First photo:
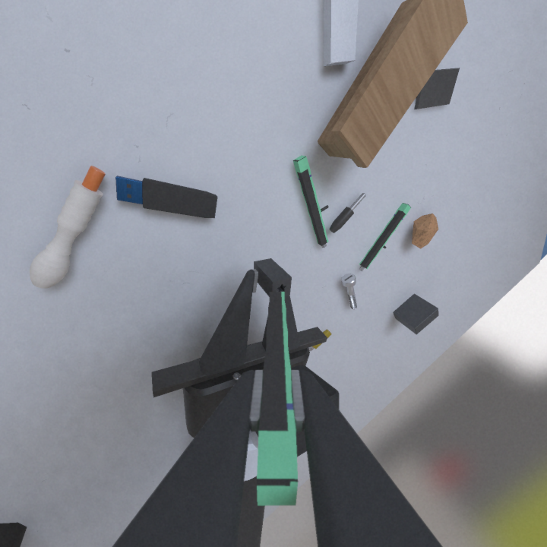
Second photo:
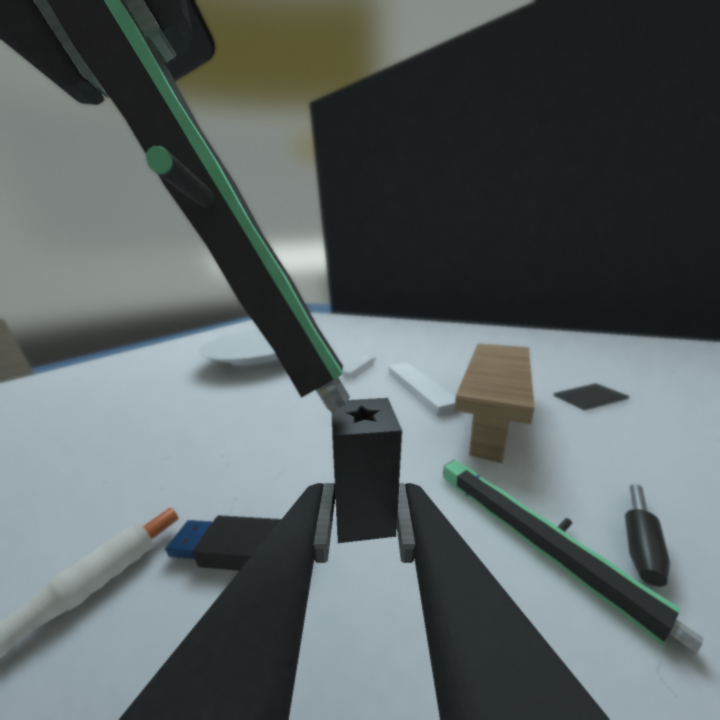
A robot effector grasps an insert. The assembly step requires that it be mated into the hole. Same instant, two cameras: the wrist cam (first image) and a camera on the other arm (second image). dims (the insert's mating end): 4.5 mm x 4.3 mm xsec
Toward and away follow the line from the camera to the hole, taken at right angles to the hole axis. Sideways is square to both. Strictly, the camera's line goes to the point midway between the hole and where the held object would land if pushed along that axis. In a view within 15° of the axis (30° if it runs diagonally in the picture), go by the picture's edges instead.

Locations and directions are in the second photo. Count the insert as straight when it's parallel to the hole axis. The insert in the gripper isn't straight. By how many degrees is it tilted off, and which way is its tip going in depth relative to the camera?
9.9°, tip toward the camera
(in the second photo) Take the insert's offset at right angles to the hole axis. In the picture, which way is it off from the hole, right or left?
left
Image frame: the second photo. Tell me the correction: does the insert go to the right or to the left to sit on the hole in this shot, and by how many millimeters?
To the right, 4.1 millimeters
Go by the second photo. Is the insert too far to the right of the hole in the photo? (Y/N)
N
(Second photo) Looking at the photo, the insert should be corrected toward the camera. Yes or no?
No
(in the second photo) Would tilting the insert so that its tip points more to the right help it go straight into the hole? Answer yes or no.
no
